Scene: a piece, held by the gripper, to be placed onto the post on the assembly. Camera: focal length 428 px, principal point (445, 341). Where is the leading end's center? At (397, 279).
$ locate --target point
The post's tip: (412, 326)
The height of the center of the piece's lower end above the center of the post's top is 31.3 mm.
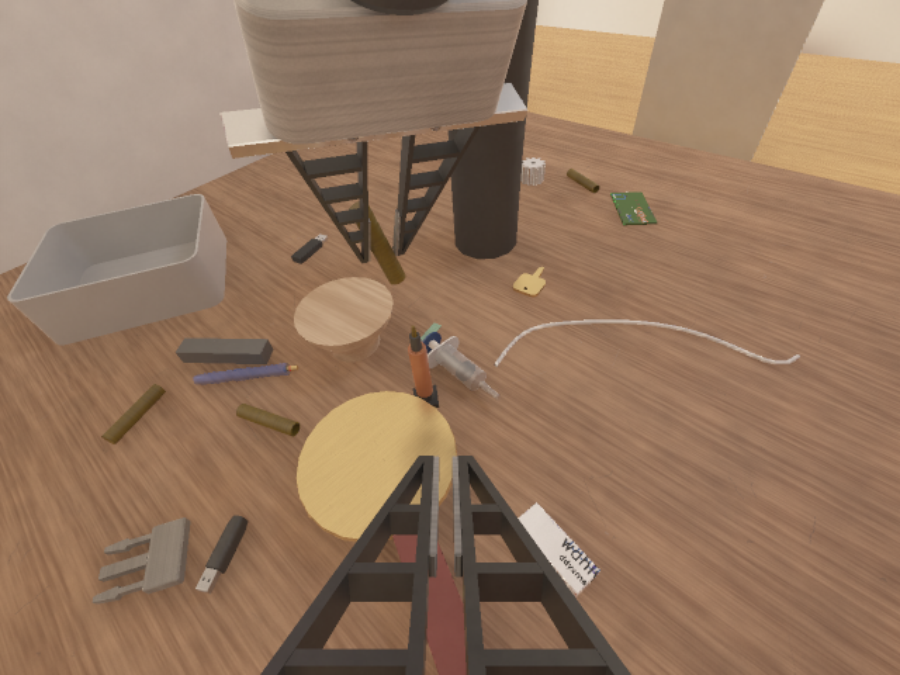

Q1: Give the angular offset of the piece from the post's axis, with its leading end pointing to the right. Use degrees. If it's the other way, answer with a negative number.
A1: 15.0
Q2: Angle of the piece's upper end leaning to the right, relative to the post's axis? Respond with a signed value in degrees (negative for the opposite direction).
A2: -15.0
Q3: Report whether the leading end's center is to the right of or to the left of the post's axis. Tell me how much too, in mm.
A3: Left, 4 mm
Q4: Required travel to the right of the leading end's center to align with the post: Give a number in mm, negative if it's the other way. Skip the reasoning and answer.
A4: 4
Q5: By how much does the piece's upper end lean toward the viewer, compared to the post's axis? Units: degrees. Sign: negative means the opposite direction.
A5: -4.3
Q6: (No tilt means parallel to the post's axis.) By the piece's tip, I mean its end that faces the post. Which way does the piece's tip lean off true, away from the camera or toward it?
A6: Toward
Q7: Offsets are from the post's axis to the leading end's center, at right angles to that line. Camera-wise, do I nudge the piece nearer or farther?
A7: nearer
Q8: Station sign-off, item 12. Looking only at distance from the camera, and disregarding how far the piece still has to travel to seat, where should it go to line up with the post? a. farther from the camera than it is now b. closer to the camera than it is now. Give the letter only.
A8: b
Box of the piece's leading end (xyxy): [389, 273, 406, 285]
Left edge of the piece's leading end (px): (389, 282)
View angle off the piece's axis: 57.6°
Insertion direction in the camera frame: [0.07, 0.68, 0.73]
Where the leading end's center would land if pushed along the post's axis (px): (404, 314)
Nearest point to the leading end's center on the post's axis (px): (406, 290)
